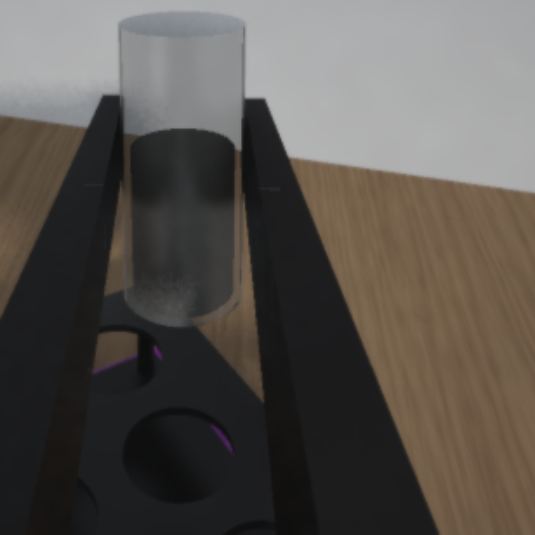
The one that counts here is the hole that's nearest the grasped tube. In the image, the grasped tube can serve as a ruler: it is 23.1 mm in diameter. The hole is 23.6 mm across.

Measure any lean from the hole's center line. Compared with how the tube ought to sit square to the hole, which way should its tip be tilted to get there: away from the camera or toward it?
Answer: Away from the camera

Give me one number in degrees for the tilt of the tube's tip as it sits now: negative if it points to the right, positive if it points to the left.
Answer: -2°
